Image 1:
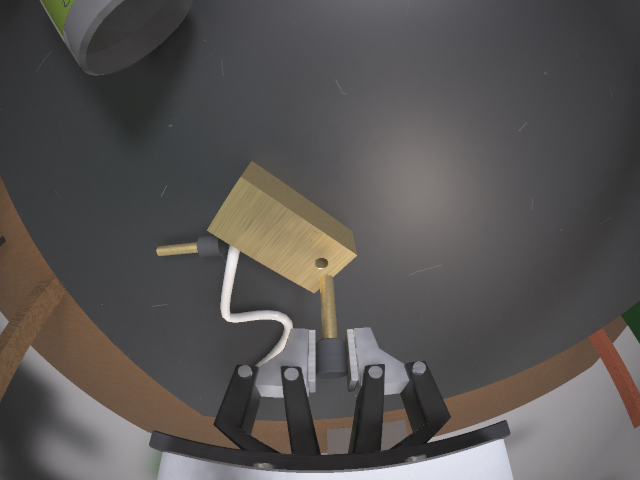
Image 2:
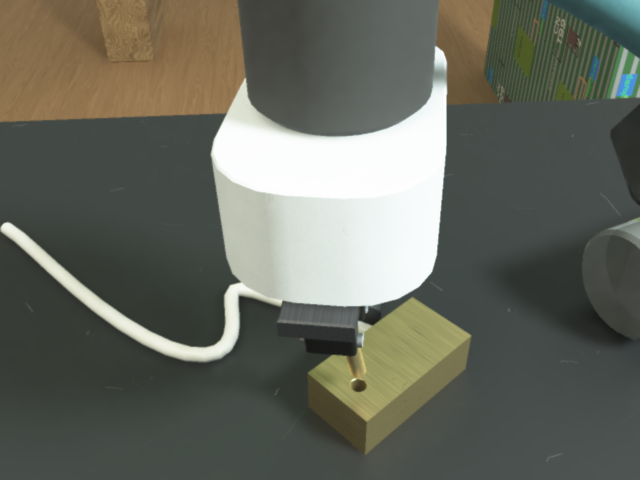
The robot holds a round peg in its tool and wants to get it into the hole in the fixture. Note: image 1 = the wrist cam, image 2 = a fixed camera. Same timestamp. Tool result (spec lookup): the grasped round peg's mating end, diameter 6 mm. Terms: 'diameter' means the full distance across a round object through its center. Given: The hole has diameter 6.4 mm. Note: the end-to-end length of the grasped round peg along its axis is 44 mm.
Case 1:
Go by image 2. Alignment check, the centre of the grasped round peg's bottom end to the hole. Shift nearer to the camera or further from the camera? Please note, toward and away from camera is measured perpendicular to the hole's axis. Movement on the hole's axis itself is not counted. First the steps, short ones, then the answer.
Image 2: tip at (358, 372), hole at (358, 385)
Image 1: tip at (326, 277), hole at (321, 263)
Let g be the gap along the axis, d the offset away from image 2's camera, and s the offset to the right in image 2
s ≈ -0.2 mm
In image 2 it looks 4.8 mm out along the axis: 0.64 g + 0.77 d = 4.8
In image 1 it looks 2.0 mm across the axis (right is positive): -1.0 d - 0.03 s = 2.0
Solving: g = 9.9 mm, d = -2.0 mm
Answer: Further
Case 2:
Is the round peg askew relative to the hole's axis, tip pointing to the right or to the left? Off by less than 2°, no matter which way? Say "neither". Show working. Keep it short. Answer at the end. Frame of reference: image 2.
Tip at (358, 372)
10 mm back along its center line: (353, 354)
If it were straight, that would be at (359, 353)
The difference has a component of 5.5 px to the left
At about 2.73 px/mm, that's 5.5 / 2.73 = 2.0 mm
Its rear end leans asin(2.0 / 10) = 12° that way, so its tip points to the right
Answer: Right
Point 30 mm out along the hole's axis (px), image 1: (322, 312)
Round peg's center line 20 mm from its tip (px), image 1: (328, 318)
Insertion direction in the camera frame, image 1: [0.00, -0.55, 0.83]
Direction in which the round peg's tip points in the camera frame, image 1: [-0.02, -0.71, 0.71]
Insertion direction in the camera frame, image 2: [0.00, 0.78, 0.63]
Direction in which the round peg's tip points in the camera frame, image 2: [0.21, 0.77, 0.61]
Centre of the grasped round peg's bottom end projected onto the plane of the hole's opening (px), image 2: (357, 389)
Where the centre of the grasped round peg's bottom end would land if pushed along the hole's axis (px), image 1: (325, 263)
